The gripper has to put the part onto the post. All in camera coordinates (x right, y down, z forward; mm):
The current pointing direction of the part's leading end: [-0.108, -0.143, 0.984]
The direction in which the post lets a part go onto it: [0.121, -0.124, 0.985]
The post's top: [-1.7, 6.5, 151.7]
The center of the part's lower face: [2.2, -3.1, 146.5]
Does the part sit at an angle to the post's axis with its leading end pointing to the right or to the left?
Left

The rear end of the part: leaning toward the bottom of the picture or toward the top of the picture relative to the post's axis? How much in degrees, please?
Down, 1 deg

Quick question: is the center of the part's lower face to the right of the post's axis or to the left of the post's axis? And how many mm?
Right, 4.3 mm

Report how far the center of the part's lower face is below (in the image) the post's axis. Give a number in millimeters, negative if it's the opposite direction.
-10.2
